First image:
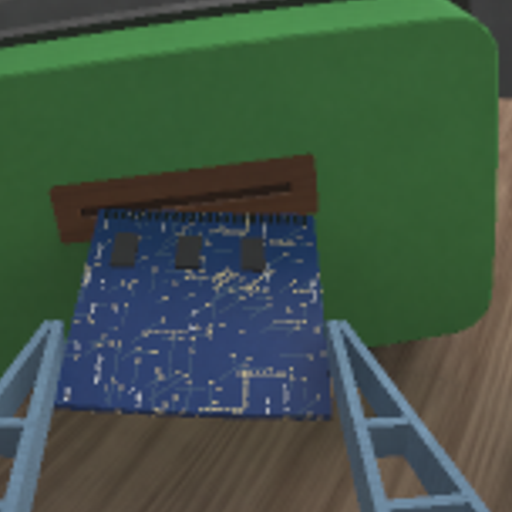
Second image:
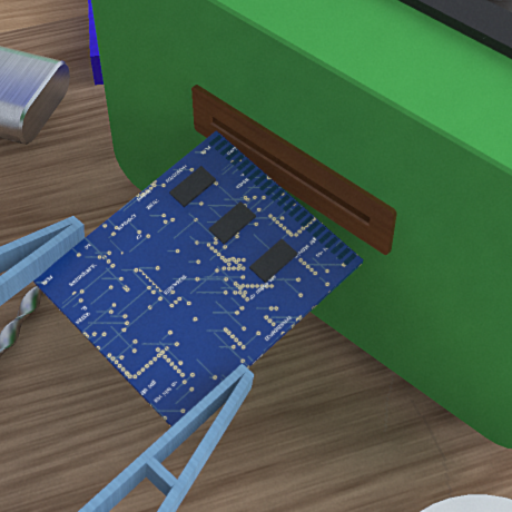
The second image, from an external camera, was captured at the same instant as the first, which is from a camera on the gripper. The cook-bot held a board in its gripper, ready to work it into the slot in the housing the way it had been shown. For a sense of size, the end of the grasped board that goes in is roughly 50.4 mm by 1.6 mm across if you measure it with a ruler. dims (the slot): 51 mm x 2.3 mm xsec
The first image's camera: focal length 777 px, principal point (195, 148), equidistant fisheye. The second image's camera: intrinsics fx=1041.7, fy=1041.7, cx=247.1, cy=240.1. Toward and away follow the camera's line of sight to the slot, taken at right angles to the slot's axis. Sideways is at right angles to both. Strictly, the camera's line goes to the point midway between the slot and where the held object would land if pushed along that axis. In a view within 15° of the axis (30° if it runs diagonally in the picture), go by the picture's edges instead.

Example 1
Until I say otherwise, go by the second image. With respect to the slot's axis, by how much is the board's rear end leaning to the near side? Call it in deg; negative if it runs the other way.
-11
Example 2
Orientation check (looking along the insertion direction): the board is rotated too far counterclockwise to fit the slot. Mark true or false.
False
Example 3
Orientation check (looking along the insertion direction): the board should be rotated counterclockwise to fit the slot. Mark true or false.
True
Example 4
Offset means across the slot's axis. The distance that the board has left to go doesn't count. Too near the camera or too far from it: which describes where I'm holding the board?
Too near the camera.
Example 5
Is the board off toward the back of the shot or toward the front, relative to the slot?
Toward the front
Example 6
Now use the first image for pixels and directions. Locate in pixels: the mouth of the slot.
(184, 201)
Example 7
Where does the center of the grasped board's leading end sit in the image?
(206, 214)
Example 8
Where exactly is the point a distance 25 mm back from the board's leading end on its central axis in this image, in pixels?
(200, 287)
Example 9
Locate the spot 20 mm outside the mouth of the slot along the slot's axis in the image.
(183, 242)
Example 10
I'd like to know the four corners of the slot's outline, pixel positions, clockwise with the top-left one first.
(80, 210), (289, 184), (290, 192), (81, 218)
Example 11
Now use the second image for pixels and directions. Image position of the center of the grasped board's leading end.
(287, 194)
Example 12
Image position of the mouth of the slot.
(286, 168)
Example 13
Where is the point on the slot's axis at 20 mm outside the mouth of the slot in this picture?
(230, 213)
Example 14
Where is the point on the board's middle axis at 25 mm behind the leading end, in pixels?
(211, 259)
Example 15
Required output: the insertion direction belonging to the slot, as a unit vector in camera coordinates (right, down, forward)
[0.68, -0.57, 0.47]
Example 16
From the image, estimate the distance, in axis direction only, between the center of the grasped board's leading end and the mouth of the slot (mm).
5.2 mm
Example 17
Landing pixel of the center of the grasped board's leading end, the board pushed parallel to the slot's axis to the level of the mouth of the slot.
(301, 182)
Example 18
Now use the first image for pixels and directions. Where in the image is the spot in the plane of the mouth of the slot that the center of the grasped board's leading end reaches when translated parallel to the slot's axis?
(206, 204)
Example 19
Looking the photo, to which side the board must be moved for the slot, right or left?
Left
